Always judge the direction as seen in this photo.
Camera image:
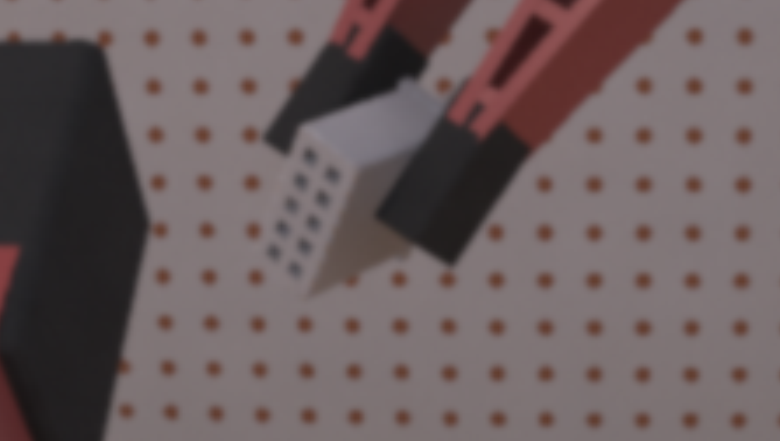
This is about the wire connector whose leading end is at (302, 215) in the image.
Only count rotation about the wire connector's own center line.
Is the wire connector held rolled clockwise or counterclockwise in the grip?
Clockwise
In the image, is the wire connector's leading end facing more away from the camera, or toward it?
Toward
